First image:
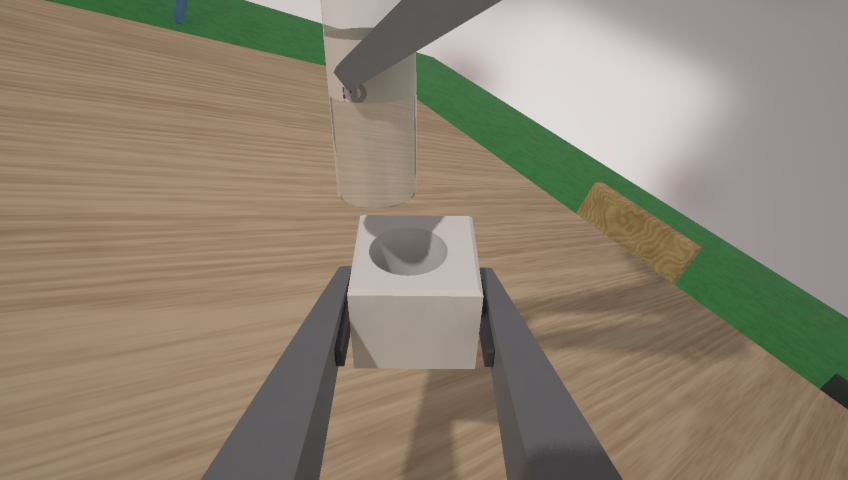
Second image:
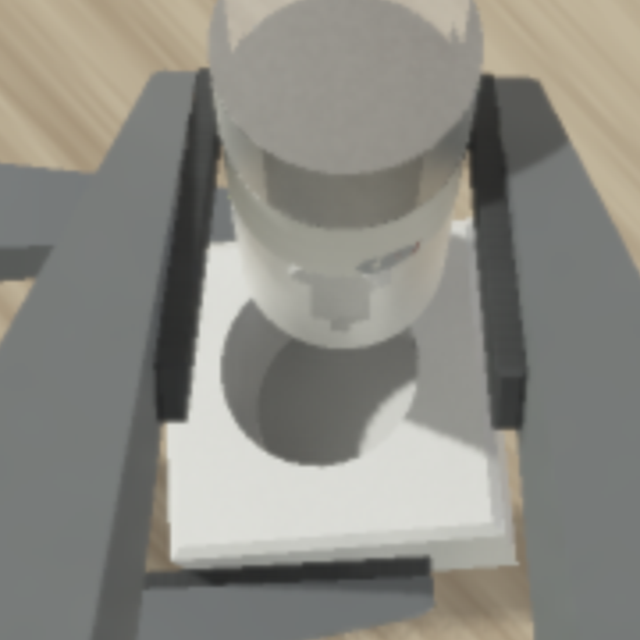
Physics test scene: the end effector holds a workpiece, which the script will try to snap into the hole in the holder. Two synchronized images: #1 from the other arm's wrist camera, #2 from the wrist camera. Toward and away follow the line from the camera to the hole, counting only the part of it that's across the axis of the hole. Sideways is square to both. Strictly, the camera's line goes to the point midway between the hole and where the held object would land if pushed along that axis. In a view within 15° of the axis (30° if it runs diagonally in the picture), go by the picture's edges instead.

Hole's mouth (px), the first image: (408, 250)
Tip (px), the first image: (377, 193)
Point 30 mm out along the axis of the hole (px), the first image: (408, 158)
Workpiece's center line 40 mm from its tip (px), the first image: (370, 44)
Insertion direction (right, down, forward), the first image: [-0.02, 0.80, 0.60]
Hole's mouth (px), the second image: (318, 365)
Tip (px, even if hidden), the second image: (342, 250)
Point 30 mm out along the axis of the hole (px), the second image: (277, 302)
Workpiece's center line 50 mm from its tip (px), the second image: (345, 75)
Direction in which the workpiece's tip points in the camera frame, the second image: [0.01, 0.40, 0.92]
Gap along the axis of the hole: 16.0 mm
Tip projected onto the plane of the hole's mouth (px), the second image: (359, 286)
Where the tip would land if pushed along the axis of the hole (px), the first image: (379, 238)
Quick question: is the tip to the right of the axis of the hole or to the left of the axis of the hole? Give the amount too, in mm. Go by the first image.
Left, 8.5 mm
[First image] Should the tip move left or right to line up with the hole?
Right
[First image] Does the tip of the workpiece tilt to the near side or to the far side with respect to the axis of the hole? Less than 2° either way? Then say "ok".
Near side
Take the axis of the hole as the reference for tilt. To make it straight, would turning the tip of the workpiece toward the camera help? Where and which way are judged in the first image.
No
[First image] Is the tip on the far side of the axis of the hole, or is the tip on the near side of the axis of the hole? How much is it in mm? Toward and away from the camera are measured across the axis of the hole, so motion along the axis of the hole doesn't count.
Far side, 5.8 mm
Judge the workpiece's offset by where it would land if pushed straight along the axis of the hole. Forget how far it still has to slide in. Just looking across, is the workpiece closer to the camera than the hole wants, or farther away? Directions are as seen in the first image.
farther away
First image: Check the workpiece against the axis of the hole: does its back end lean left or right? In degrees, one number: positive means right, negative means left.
-1
